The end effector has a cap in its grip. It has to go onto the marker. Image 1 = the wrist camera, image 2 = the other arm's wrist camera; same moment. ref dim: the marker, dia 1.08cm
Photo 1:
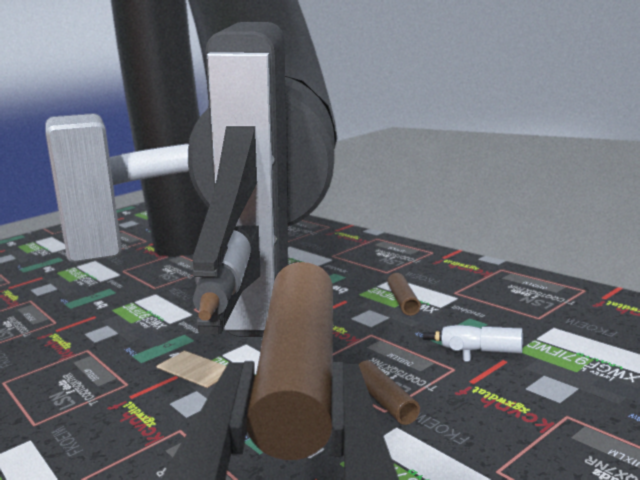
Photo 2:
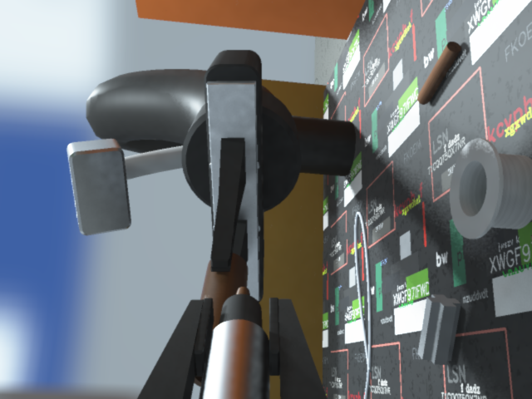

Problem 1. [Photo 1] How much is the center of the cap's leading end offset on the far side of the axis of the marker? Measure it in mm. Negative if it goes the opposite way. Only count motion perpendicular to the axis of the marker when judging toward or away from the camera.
-15.7
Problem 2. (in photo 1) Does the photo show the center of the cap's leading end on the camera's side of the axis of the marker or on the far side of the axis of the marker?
camera's side
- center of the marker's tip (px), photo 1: [204, 315]
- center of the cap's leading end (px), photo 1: [303, 288]
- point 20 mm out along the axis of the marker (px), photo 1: [188, 356]
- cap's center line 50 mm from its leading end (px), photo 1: [290, 408]
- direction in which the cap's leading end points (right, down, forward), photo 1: [0.02, -0.38, 0.92]
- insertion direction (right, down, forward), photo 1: [0.02, -0.38, 0.92]
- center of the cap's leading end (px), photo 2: [213, 369]
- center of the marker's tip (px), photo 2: [243, 292]
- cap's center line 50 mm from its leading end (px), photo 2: [226, 277]
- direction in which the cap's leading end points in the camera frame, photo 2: [-0.01, 0.39, -0.92]
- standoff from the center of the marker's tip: 1.8 mm
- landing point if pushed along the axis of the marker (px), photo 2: [212, 373]
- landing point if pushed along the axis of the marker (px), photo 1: [303, 285]
